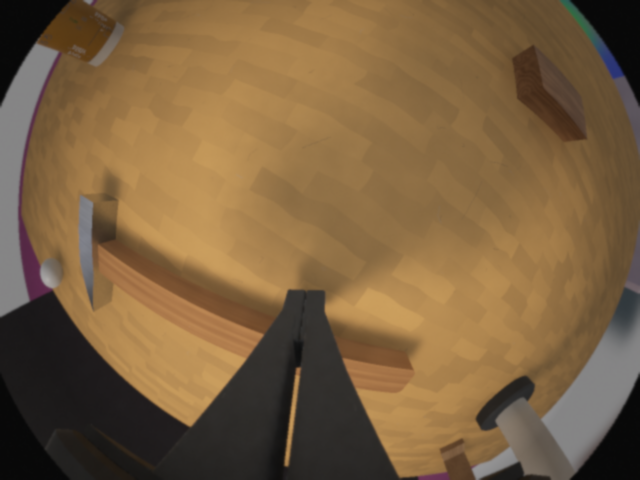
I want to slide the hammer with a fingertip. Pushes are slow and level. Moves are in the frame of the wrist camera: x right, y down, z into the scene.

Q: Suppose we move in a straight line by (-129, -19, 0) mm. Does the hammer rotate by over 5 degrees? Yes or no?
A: Yes

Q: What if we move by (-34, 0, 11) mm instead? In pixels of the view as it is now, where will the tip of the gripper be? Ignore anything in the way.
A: (251, 297)

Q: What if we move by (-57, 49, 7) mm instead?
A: (225, 364)

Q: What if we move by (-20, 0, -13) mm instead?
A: (265, 311)

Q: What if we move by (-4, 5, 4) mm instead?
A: (299, 310)
